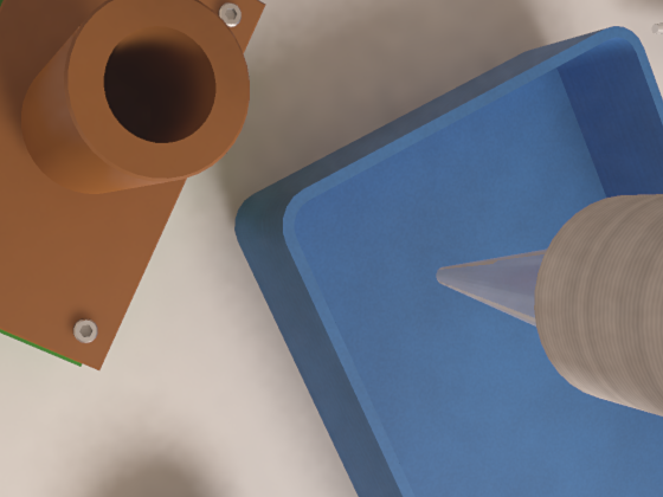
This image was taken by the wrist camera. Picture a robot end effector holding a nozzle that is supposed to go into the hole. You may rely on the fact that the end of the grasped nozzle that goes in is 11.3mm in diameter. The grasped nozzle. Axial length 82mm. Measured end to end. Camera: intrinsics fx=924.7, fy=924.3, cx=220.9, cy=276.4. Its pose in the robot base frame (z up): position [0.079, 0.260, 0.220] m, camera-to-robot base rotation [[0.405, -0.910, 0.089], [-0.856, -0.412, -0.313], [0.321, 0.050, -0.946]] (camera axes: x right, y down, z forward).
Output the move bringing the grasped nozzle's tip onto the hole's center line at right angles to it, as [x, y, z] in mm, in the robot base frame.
[6.9, 41.5, 0.0]

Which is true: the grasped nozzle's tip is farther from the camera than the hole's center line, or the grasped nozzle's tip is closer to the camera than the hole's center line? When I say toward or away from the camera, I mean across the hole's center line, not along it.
farther

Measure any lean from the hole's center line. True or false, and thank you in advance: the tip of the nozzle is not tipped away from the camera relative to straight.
False

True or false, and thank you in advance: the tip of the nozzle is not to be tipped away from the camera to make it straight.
True

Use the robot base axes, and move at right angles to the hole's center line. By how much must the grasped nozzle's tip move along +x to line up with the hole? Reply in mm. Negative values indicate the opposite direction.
6.9

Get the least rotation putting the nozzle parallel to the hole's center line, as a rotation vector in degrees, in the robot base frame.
[3, 2, 0]

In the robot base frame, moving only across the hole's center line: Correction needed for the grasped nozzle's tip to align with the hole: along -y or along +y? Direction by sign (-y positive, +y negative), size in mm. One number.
-41.5

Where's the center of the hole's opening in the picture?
(160, 85)

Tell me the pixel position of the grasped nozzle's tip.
(444, 275)

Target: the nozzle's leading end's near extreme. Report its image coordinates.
(436, 276)

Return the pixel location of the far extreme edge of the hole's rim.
(215, 80)

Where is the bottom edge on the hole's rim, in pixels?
(167, 143)

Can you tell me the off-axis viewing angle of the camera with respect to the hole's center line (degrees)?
17 deg

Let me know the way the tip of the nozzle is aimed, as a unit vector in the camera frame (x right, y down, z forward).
[-0.26, -0.06, 0.96]

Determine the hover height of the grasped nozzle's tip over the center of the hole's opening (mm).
10.6 mm

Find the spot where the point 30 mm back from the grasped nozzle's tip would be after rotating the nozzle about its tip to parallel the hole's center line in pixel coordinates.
(613, 290)

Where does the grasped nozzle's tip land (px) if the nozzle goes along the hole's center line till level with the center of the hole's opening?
(402, 271)
